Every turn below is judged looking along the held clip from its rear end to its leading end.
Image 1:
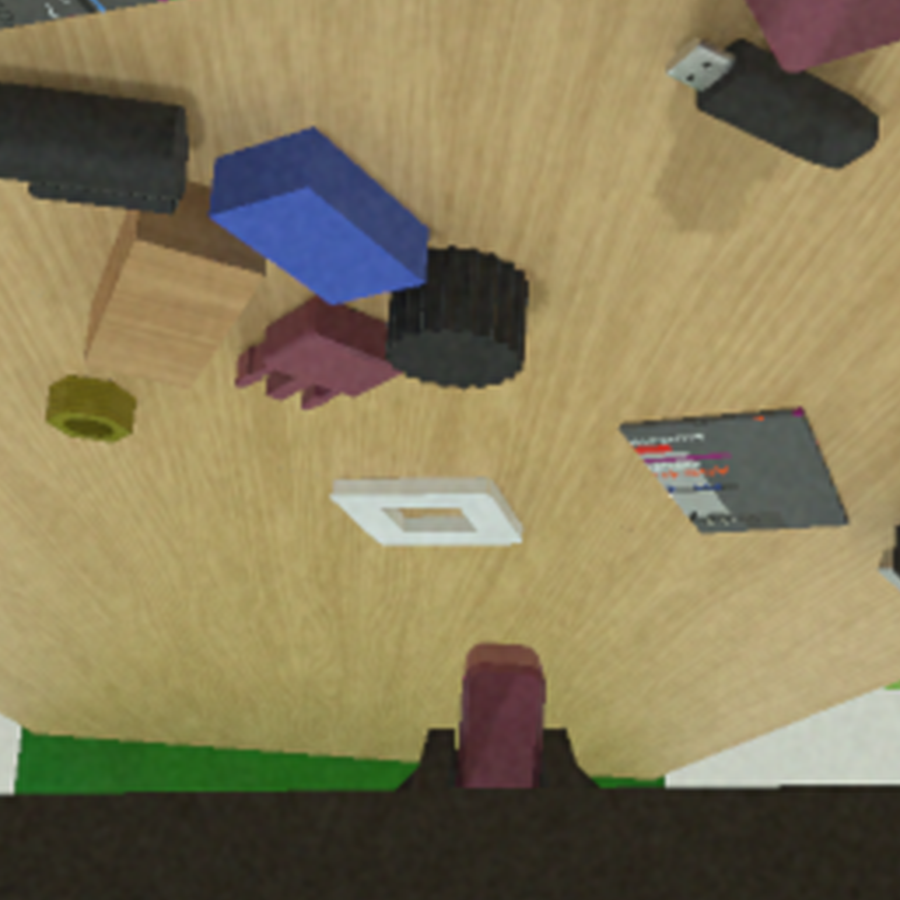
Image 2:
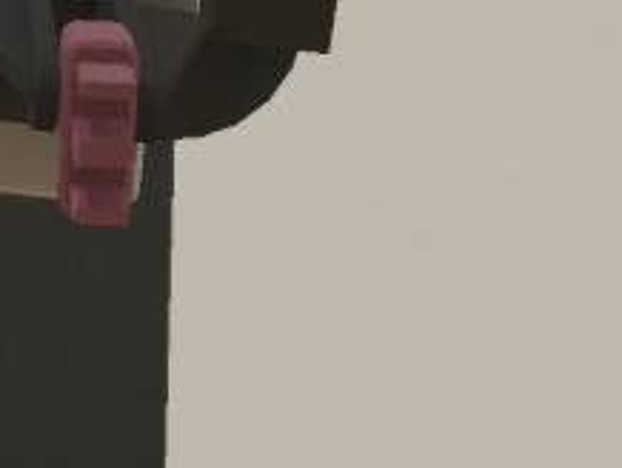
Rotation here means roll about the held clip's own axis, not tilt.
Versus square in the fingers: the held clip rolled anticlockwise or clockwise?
Clockwise
